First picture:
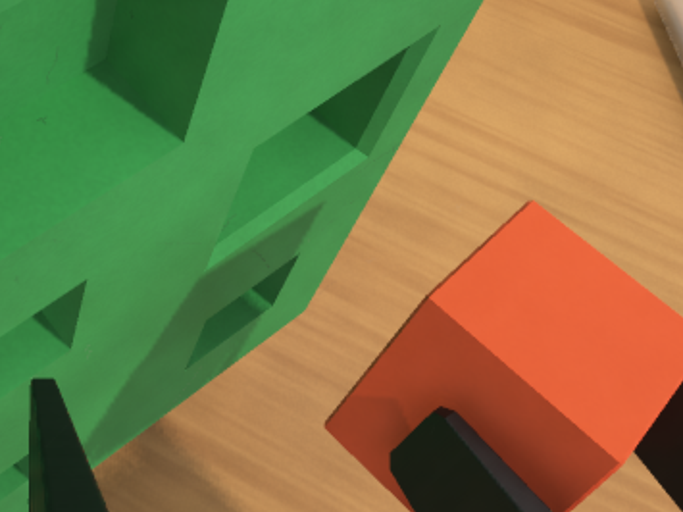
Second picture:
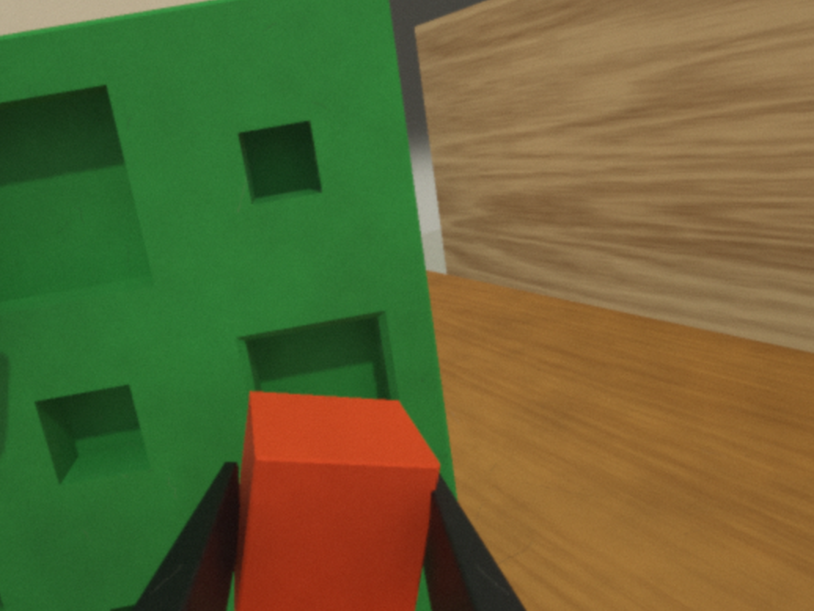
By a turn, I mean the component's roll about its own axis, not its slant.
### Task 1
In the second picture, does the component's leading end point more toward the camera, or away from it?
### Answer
Away
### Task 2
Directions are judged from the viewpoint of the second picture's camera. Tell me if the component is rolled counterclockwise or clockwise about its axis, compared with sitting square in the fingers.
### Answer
Clockwise
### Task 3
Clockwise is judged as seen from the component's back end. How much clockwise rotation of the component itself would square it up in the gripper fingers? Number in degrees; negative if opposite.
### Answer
-7.6
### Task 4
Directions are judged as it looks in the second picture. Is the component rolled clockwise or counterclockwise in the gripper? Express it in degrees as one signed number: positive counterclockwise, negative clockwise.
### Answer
-7.6
